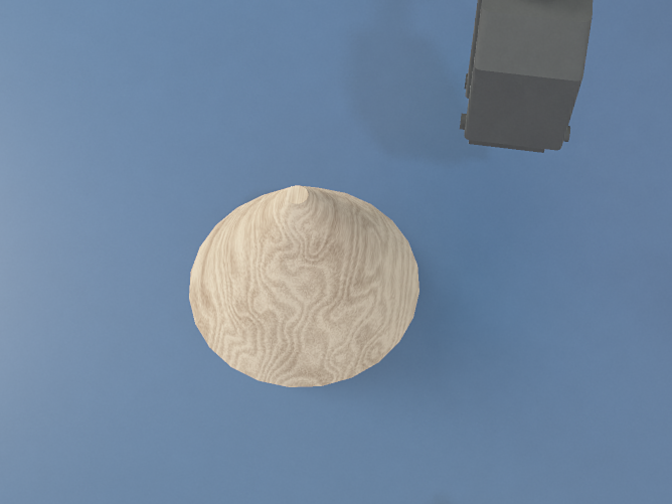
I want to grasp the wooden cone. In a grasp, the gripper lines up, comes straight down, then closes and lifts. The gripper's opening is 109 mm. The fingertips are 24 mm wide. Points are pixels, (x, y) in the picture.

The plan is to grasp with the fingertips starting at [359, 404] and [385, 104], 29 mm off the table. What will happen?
It slips out of the fingers as they lift.
